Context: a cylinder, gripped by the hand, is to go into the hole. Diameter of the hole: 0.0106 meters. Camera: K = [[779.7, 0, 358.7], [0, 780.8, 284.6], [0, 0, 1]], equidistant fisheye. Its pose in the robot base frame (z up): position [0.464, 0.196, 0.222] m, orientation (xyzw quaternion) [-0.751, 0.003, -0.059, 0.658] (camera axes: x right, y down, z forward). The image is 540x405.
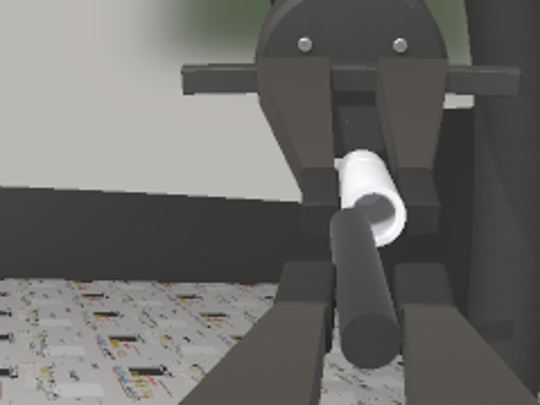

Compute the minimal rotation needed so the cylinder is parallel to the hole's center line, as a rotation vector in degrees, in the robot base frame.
[0, 0, 0]
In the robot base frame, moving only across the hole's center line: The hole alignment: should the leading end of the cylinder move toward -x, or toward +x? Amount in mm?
+x, 5.6 mm
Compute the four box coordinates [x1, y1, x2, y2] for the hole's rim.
[352, 195, 395, 237]
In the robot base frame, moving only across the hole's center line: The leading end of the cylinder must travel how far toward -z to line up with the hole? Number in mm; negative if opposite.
-2.8
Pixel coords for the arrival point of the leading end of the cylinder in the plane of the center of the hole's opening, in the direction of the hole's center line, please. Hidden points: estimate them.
(349, 226)
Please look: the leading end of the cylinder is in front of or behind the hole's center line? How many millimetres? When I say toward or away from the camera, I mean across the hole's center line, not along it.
Behind, 0.9 mm
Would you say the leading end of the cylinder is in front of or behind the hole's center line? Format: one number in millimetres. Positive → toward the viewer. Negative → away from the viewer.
-0.9
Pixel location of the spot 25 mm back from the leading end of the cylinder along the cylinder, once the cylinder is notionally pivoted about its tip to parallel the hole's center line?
(356, 260)
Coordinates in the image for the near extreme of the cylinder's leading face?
(345, 207)
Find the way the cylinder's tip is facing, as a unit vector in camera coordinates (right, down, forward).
[-0.06, -0.34, 0.94]
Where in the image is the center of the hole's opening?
(374, 216)
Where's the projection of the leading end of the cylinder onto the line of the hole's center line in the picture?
(374, 217)
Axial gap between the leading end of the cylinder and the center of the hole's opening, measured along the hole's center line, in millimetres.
1.0 mm
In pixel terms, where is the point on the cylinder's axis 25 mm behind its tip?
(356, 260)
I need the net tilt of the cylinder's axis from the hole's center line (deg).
0 deg
